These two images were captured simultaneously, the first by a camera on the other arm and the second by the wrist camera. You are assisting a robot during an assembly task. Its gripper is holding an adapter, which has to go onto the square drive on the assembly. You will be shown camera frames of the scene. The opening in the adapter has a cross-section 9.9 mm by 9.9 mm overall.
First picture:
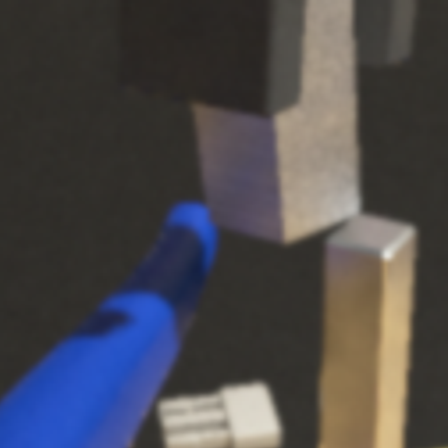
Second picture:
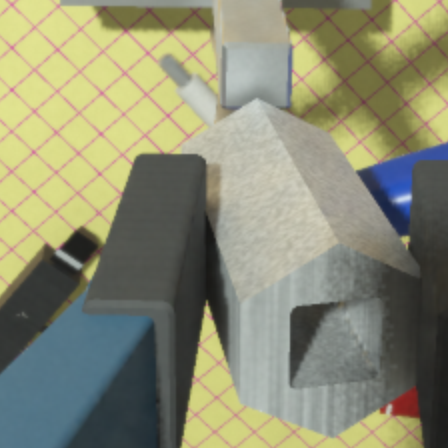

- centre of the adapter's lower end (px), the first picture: [283, 196]
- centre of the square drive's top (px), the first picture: [370, 231]
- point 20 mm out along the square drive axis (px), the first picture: [377, 90]

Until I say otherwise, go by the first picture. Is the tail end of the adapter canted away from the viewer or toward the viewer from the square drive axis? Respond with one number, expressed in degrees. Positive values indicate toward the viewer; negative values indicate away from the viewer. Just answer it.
7.6

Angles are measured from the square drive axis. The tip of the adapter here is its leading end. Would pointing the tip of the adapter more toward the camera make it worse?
No

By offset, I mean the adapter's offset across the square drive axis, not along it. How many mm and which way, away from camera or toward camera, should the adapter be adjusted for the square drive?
6.1 mm toward the camera.

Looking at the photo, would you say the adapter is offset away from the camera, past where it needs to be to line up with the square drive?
Yes
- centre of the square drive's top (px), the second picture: [257, 78]
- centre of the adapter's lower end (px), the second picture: [255, 178]

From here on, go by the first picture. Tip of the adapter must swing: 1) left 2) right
1

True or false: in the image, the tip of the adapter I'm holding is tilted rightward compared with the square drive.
True
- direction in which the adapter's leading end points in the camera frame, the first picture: [0.04, 0.82, 0.57]
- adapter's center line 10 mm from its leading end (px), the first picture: [277, 133]
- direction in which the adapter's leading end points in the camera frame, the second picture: [-0.24, -0.31, 0.92]
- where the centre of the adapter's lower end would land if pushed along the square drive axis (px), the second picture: [254, 172]
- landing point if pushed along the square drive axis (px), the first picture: [282, 209]

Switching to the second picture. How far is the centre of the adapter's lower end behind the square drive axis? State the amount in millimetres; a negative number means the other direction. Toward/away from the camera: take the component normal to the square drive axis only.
13.5

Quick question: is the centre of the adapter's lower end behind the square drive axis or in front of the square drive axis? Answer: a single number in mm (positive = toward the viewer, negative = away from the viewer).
-13.5

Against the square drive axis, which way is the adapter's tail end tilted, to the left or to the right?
right

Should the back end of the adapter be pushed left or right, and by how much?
Left, 8.3°
